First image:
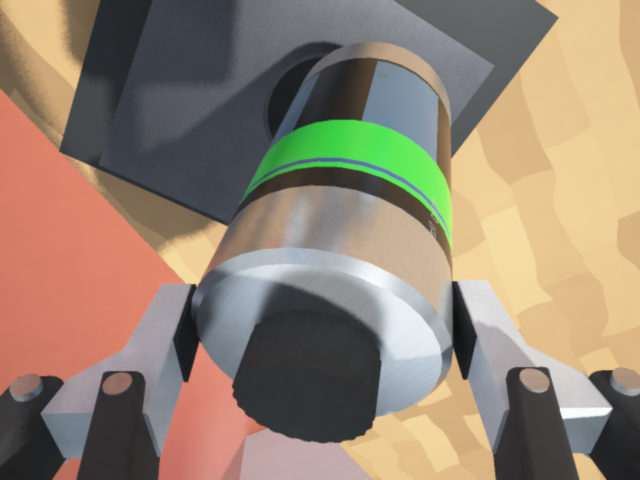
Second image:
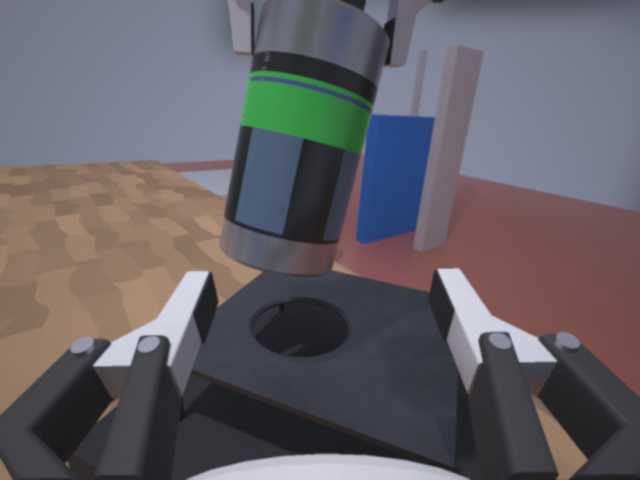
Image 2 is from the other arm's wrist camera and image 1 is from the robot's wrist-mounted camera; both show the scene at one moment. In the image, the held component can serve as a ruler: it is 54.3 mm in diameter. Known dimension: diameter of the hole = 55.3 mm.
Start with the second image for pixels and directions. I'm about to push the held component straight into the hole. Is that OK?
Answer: No. Tilt the held component's tail end 10° left and 9° towards the camera, pivoting on its leading end. Move the held component 14 mm right and 20 mm away from the camera. Then guide it straight in.
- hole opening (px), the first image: (326, 119)
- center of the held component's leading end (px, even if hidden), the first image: (371, 117)
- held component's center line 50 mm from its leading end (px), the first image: (351, 200)
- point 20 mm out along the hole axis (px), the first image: (327, 135)
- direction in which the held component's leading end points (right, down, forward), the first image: [0.19, -0.65, 0.73]
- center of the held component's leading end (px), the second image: (276, 257)
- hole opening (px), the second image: (301, 323)
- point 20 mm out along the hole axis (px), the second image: (302, 292)
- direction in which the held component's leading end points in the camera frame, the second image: [-0.23, 0.95, 0.20]
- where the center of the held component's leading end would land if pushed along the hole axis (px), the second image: (274, 345)
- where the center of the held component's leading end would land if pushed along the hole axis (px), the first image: (361, 77)
